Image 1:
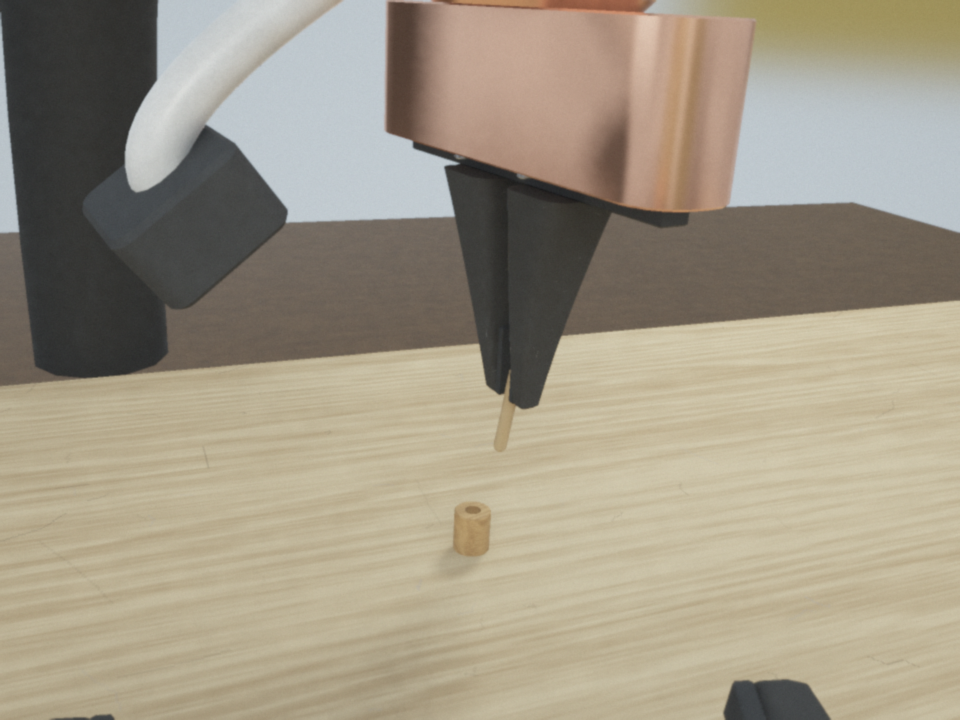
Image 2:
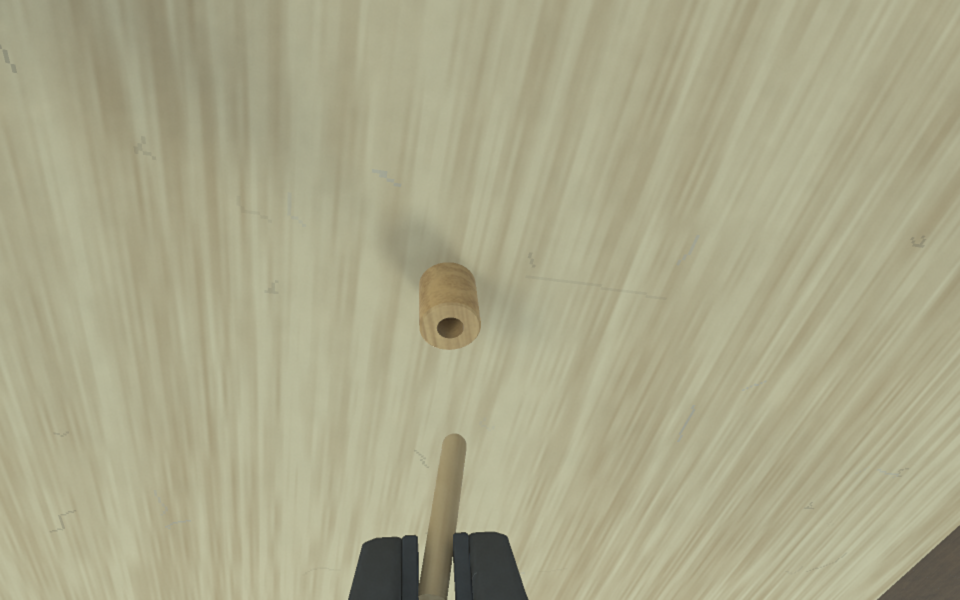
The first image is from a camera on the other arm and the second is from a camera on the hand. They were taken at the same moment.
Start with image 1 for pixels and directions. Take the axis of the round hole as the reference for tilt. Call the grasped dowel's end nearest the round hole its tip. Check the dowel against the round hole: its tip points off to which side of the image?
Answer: Left

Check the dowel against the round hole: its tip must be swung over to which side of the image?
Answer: Right

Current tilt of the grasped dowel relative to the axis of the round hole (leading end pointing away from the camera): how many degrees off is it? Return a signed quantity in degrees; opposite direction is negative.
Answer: 7

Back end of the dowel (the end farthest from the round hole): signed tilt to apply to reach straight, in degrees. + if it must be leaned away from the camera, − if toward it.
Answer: 7°

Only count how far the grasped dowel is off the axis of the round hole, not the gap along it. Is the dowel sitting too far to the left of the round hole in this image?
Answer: No

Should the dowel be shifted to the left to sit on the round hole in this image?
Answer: Yes

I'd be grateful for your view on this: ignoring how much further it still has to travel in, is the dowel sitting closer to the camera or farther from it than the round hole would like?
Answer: farther

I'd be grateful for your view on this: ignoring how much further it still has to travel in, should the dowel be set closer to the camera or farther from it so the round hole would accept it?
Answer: closer
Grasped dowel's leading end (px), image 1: (498, 450)
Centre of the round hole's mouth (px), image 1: (472, 509)
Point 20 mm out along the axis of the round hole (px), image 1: (475, 457)
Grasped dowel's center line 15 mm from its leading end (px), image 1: (507, 413)
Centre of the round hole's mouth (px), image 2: (450, 328)
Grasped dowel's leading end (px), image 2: (455, 436)
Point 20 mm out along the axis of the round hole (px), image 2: (455, 400)
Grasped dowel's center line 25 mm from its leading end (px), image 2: (436, 564)
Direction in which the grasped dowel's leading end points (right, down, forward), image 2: [0.10, -0.64, 0.76]
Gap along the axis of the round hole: 20.3 mm
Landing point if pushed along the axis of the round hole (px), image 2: (450, 361)
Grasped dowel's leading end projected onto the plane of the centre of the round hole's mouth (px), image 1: (495, 503)
